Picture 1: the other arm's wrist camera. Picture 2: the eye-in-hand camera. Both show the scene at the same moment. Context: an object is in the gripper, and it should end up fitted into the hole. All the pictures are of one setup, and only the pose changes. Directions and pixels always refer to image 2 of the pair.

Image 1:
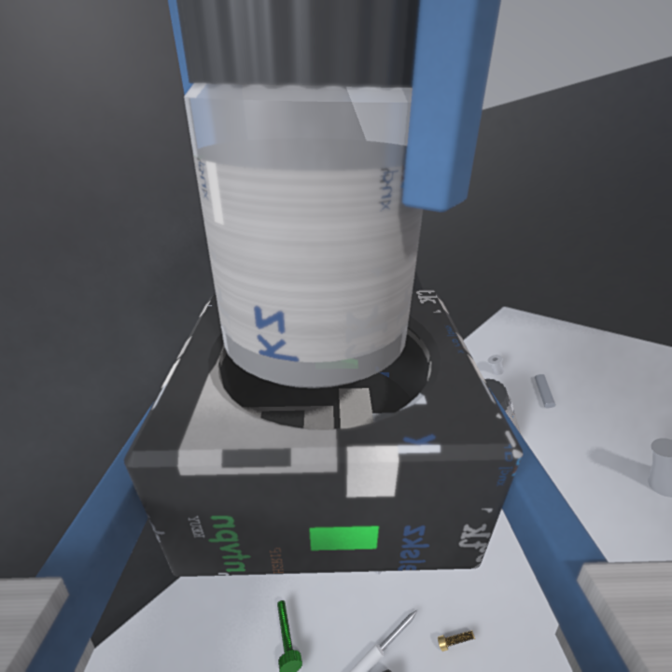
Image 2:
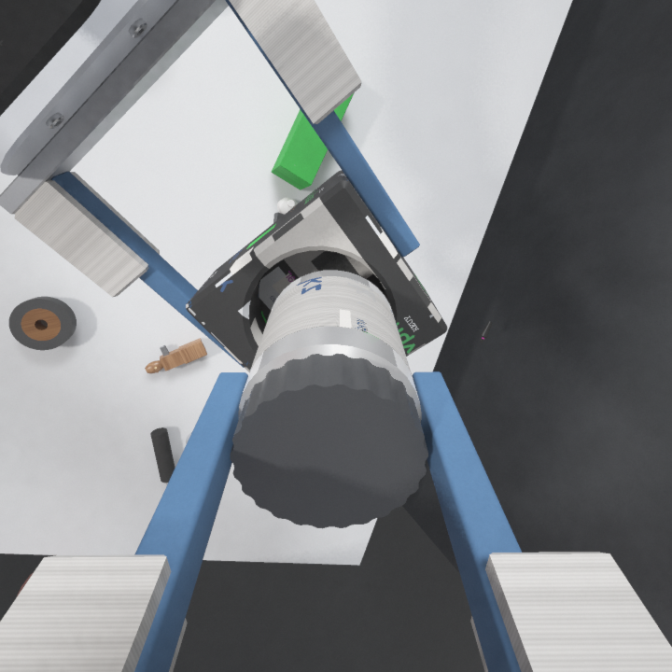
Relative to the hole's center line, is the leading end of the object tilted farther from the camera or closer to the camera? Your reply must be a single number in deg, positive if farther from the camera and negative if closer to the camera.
-1
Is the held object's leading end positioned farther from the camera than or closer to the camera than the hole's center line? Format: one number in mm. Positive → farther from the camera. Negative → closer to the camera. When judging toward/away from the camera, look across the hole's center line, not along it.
1.8
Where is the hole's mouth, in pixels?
(319, 322)

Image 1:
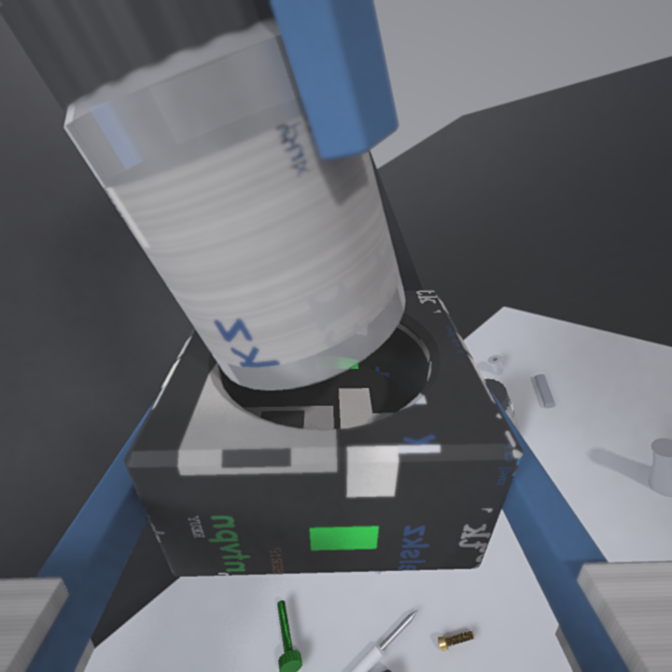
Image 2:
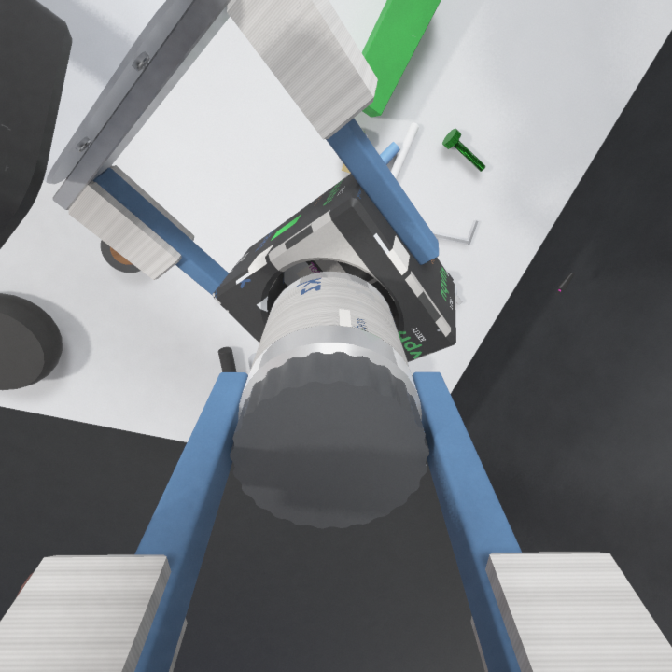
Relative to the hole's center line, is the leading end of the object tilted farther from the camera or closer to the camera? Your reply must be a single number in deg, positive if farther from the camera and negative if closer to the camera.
16
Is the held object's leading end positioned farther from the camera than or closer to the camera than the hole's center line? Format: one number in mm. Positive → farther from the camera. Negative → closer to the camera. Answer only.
-2.9
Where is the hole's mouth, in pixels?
(330, 322)
